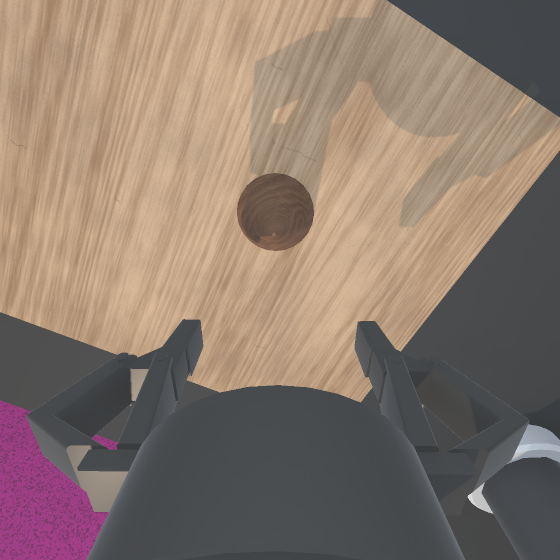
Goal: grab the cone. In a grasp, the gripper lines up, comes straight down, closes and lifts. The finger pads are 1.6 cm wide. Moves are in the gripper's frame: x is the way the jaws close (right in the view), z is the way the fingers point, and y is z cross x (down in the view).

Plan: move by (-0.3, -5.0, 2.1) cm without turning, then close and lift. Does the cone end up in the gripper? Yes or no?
Yes

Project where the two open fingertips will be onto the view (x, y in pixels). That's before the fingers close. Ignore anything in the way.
(198, 224) and (352, 226)

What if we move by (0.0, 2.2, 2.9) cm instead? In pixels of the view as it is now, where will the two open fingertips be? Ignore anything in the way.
(216, 336) and (340, 338)

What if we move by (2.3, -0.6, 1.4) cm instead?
(250, 309) and (393, 310)

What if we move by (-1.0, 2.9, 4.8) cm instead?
(209, 329) and (320, 330)

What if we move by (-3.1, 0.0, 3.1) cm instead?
(163, 303) and (292, 305)

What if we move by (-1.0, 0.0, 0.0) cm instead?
(181, 333) and (335, 334)

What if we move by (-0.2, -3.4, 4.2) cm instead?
(210, 244) and (341, 245)
